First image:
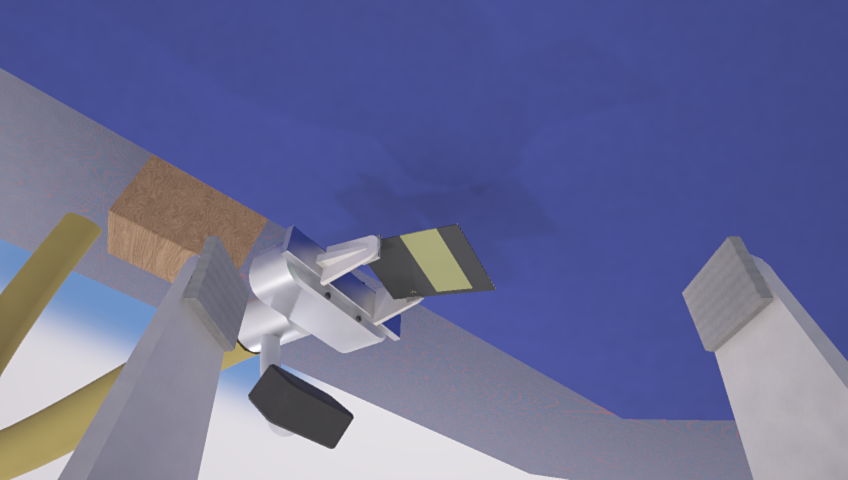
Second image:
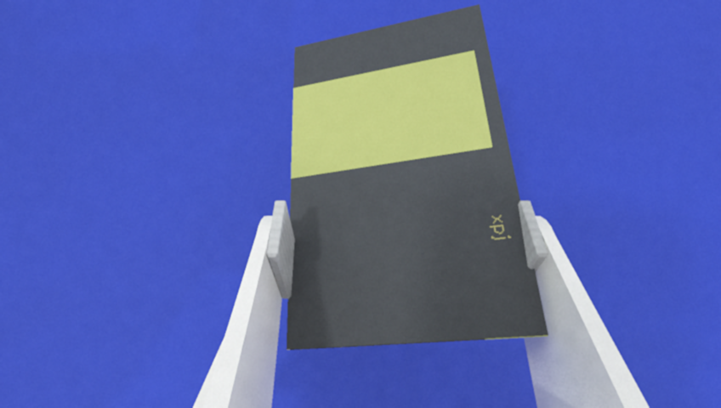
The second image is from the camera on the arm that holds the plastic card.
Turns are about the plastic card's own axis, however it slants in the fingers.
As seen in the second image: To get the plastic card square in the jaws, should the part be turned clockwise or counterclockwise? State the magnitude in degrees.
15° clockwise
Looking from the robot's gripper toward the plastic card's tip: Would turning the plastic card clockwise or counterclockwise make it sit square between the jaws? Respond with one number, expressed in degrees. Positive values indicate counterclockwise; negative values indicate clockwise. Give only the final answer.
-15
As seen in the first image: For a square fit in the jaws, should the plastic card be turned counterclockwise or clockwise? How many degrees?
15° counterclockwise
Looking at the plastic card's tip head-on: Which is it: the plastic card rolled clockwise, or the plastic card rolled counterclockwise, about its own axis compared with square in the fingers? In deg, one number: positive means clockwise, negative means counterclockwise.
15
